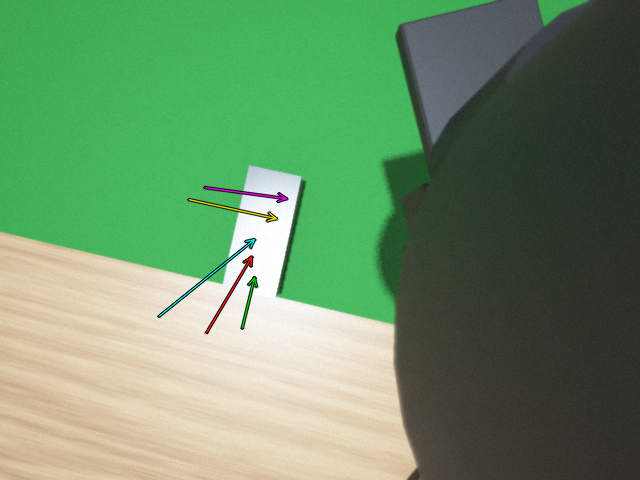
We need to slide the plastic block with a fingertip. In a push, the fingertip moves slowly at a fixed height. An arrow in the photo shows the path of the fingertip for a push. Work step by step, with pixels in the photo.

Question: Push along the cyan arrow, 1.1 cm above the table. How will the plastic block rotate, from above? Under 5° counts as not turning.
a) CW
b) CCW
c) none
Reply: Center of mass: (264, 232)
Path: (158, 316) to (254, 239)
The line of the push goes through the center of mass.
The fingertip meets that side 51° from head-on, so it slides along it, and the force ends up right of the center of mass.
That turns it counterclockwise.
Answer: b
